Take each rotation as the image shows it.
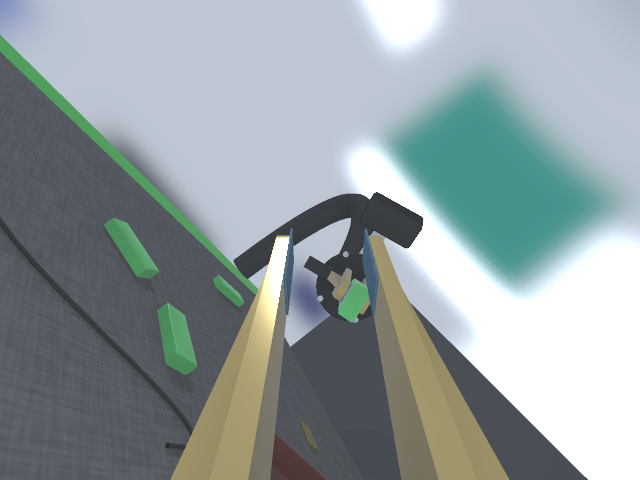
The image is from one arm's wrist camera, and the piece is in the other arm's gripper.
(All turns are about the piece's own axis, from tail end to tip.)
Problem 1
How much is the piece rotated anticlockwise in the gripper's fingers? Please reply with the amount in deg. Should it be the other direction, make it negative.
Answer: -2.8
